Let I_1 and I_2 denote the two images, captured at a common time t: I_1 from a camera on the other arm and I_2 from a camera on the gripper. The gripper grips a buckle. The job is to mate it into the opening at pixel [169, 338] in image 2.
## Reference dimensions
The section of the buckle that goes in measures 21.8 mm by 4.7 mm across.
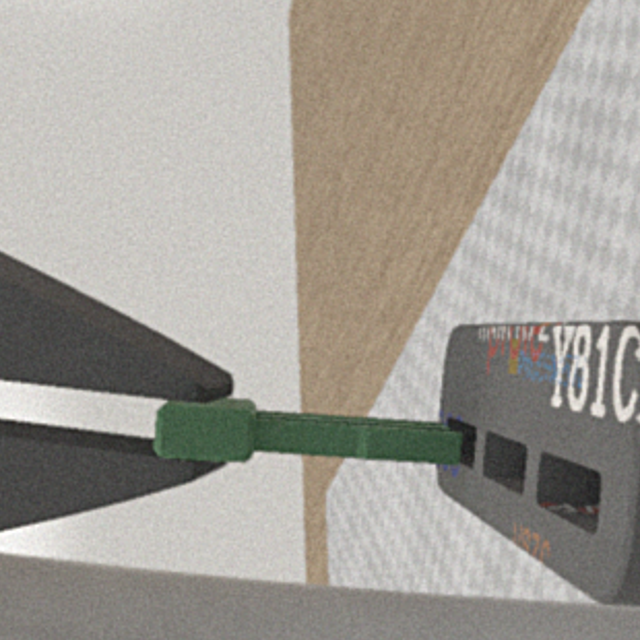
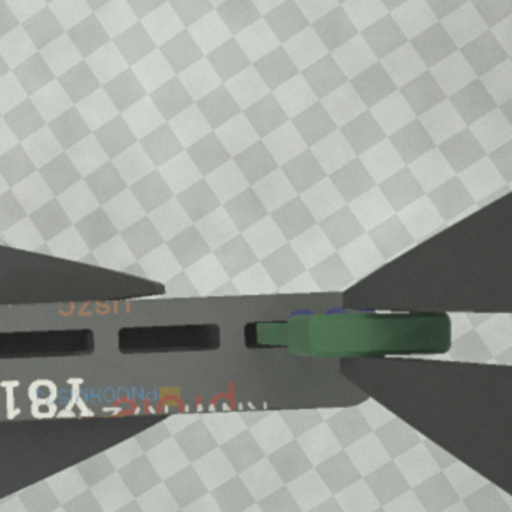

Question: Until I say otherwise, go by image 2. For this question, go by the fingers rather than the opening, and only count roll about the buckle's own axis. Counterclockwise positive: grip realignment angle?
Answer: -4°
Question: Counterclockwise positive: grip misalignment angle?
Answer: +4°
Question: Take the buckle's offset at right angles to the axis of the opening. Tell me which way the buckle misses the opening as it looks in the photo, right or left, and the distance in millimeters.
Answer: Right, 29.4 millimeters
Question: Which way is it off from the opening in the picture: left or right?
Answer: Right
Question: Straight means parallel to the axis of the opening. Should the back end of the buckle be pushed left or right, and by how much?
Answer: Left, 2°
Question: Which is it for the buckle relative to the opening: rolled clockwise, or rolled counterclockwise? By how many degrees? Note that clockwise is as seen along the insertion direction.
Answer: Clockwise, 1°
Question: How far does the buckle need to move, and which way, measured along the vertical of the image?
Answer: 1.6 mm toward the bottom
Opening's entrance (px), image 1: [503, 461]
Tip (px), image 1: [450, 442]
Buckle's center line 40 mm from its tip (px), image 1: [182, 424]
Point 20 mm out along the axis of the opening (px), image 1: [344, 450]
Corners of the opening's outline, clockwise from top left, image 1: [486, 429], [528, 445], [523, 497], [481, 475]
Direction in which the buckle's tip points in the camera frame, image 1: [1.00, 0.07, -0.04]
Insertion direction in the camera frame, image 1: [1.00, 0.07, 0.00]
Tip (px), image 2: [299, 332]
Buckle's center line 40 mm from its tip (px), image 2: [375, 334]
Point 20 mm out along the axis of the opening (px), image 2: [184, 341]
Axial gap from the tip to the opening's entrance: 1.2 mm
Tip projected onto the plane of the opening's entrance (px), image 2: [298, 332]
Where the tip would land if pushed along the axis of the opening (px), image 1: [458, 443]
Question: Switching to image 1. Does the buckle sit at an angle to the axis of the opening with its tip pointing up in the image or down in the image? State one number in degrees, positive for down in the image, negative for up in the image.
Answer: 0
